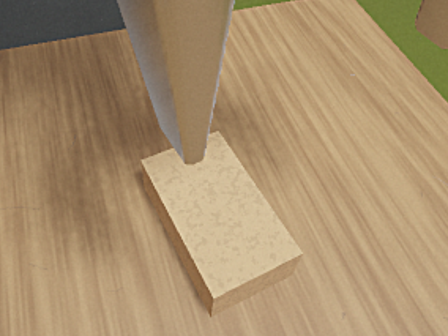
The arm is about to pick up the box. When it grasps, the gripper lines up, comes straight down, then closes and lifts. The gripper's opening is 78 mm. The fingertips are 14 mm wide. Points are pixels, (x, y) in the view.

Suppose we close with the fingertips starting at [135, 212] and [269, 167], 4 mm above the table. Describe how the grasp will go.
It's held firmly, and lifts cleanly.
